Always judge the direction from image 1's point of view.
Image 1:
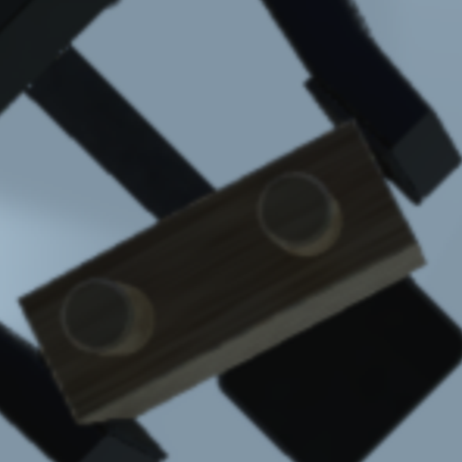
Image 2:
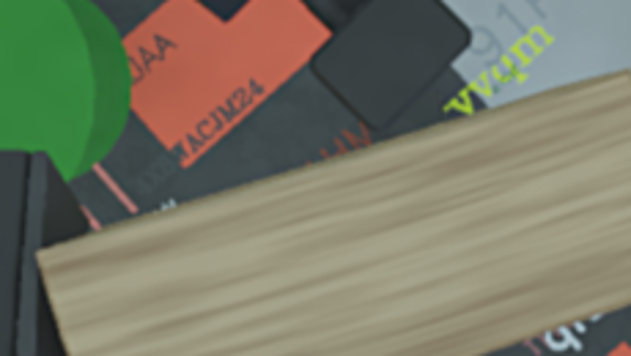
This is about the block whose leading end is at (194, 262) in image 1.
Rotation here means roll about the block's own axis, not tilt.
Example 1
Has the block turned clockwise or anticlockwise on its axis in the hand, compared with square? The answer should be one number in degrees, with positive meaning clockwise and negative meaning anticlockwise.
+17.5
